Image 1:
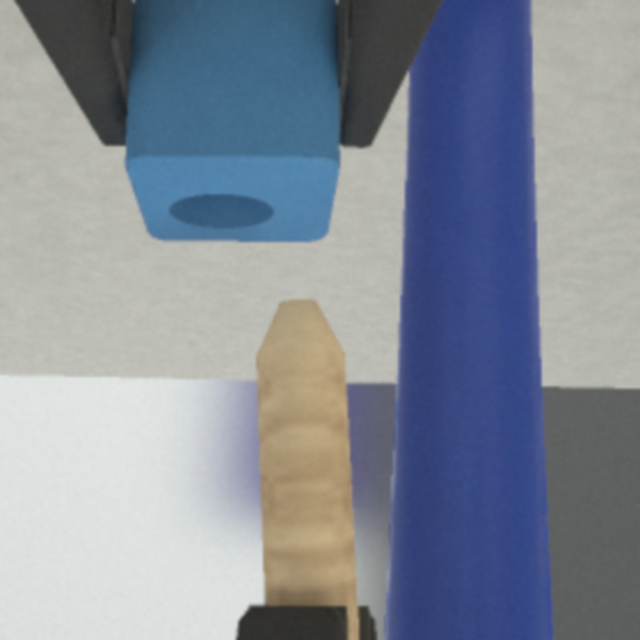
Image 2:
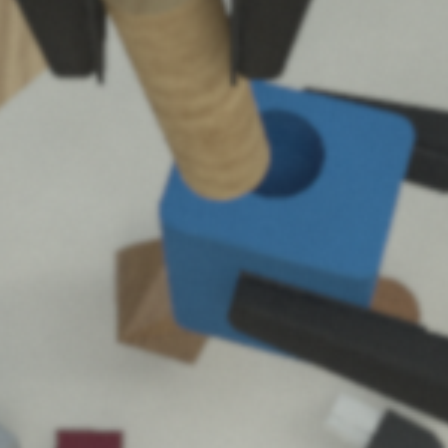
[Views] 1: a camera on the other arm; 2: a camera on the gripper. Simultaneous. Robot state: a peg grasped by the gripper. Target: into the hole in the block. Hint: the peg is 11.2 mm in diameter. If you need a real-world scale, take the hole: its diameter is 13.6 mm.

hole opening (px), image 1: [221, 212]
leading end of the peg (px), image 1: [298, 301]
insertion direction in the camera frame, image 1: [0.00, -0.94, 0.34]
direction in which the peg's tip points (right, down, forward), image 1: [-0.04, -0.98, 0.21]
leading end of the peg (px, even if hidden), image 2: [231, 179]
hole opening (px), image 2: [275, 153]
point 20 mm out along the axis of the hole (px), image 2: [279, 86]
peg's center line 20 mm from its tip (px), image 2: [205, 110]
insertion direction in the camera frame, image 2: [0.01, 0.44, 0.90]
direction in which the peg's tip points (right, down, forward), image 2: [0.15, 0.43, 0.89]
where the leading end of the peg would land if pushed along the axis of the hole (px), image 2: [231, 211]
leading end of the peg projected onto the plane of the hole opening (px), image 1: [297, 221]
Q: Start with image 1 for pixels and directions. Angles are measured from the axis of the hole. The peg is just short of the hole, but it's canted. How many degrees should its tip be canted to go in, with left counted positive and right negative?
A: -3°
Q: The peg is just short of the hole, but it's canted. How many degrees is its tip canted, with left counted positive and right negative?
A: +3°
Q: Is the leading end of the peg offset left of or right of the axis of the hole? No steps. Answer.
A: right
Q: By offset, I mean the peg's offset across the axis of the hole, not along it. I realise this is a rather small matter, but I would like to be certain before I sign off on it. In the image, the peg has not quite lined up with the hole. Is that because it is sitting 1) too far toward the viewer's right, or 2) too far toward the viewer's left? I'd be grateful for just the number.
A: 1
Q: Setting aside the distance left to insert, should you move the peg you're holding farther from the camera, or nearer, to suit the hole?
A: Nearer
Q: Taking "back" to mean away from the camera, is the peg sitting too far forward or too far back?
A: too far back
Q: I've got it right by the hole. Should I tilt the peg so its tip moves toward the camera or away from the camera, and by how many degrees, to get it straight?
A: Tip away from the camera, 8°
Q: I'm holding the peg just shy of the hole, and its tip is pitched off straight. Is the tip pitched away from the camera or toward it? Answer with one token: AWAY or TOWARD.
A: TOWARD
